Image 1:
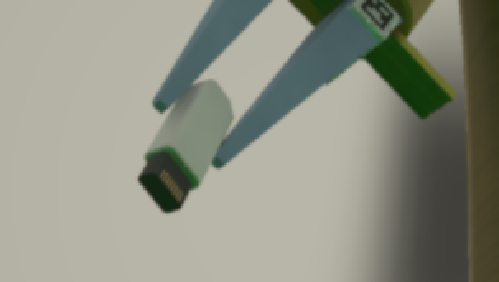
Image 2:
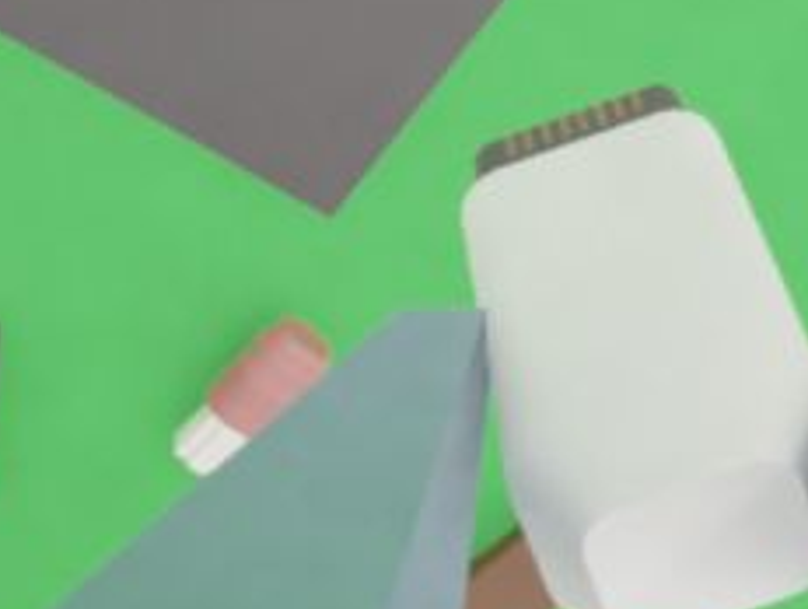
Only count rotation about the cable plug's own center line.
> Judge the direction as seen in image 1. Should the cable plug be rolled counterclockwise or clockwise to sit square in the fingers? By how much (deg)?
18° counterclockwise
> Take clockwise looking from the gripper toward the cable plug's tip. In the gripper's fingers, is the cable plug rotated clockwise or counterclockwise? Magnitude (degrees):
18° counterclockwise
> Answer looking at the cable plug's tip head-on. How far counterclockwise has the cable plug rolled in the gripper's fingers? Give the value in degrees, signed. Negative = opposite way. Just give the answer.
-18
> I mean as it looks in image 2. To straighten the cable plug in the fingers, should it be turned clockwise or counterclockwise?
clockwise
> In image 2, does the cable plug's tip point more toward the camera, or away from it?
away
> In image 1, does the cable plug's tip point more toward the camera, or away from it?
toward
